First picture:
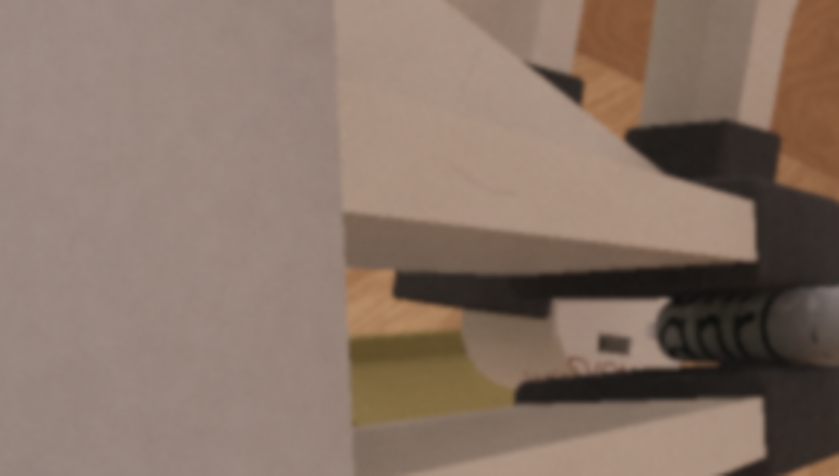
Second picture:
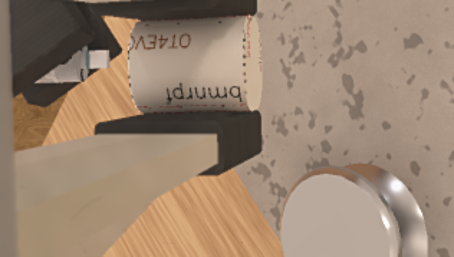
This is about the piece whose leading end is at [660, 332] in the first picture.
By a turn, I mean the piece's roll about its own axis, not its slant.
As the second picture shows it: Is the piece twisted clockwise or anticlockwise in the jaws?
Anticlockwise

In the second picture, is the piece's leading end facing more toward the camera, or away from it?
Toward

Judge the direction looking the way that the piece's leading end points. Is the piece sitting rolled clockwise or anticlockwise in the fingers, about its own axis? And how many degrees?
Clockwise, 8.7°

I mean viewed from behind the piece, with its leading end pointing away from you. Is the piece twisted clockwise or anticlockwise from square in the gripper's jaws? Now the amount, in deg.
Clockwise, 8.7°

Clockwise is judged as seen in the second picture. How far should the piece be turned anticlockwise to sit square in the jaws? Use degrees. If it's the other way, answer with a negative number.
-8.7
